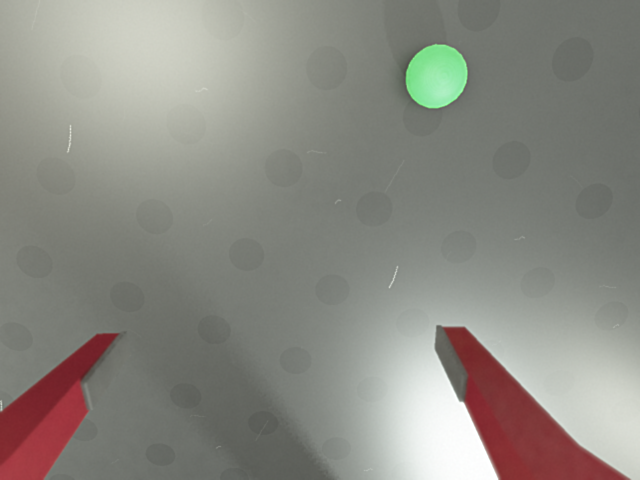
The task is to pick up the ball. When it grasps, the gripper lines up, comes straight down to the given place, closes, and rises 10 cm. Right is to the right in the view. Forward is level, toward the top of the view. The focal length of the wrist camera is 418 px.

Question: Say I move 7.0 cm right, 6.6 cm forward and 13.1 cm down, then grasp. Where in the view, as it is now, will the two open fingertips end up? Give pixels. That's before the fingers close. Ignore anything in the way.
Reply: (355, 86) and (514, 83)

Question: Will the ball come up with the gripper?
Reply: Yes

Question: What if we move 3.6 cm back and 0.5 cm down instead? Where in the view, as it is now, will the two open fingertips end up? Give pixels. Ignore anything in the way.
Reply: (154, 433) and (419, 427)
